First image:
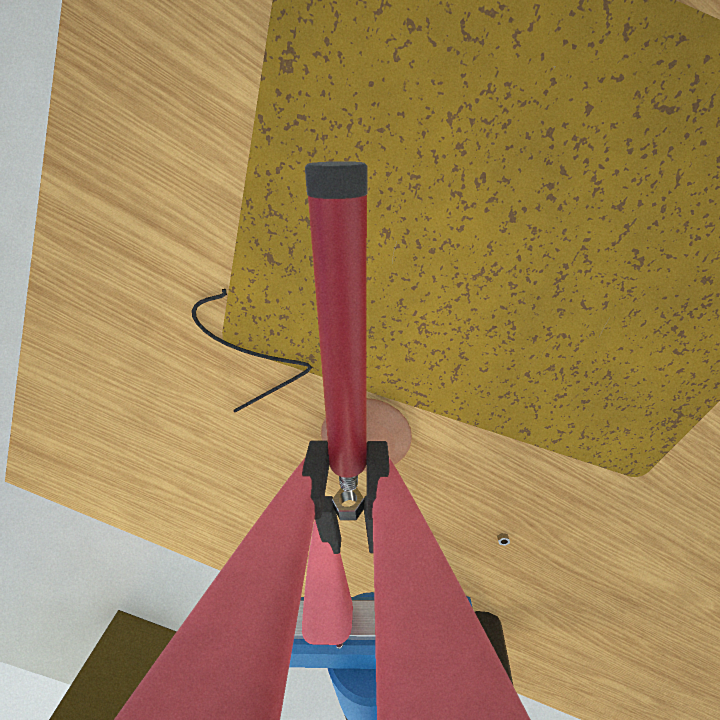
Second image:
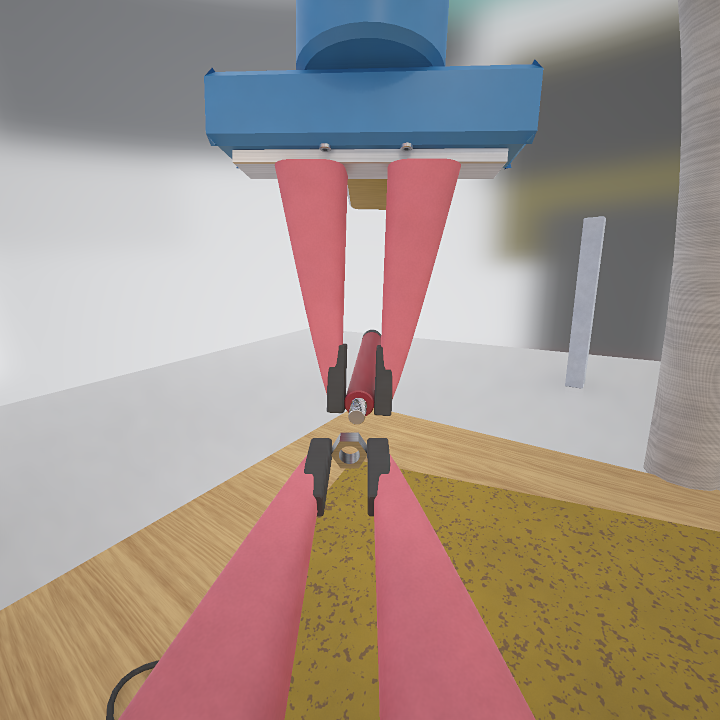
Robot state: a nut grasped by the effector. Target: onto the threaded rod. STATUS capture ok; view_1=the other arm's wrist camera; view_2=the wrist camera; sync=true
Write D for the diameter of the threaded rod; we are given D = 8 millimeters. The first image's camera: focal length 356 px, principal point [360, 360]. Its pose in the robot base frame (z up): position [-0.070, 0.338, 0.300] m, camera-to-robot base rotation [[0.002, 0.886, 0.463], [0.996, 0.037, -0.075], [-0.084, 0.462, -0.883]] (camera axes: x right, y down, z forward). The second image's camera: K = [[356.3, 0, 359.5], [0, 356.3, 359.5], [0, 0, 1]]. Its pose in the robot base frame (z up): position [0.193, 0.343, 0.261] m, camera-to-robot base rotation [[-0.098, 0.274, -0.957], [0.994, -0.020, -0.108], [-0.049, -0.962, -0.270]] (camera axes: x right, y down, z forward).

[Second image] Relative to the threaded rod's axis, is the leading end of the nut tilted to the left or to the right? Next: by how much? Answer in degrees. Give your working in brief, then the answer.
Leading end at [350, 445]
10 mm back along its center line: [348, 460]
If it were straight, that would be at [346, 460]
The difference has a component of 1.9 px to the right
At about 2.55 px/mm, that's 1.9 / 2.55 = 0.7 mm
Its back end leans asin(0.7 / 10) = 4° that way, so its leading end points to the left
Answer: 4° left
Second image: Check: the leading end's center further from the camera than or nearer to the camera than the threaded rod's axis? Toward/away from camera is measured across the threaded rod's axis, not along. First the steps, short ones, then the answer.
The second image: leading end at [350, 445], threaded rod at [356, 417]
The first image: leading end at [347, 498], threaded rod at [348, 483]
Let g be the gap along the axis, d the offset away from the second image's camera, and s the offset to the right in the second image
s ≈ -0.3 mm
In the second image it looks 11.8 mm out along the axis: 0.51 g + 0.86 d = 11.8
In the first image it looks 6.3 mm out along the axis: 0.62 g - 0.78 d - 0.07 s = 6.3
Solving: g = 15.7 mm, d = 4.4 mm
Answer: Further
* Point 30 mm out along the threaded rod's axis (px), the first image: [350, 526]
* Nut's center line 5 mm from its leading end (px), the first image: [348, 505]
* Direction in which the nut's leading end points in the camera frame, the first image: [-0.09, -0.84, -0.53]
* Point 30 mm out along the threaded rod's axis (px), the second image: [348, 458]
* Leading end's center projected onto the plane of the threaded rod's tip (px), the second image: [354, 425]
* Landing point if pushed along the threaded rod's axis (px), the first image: [346, 475]
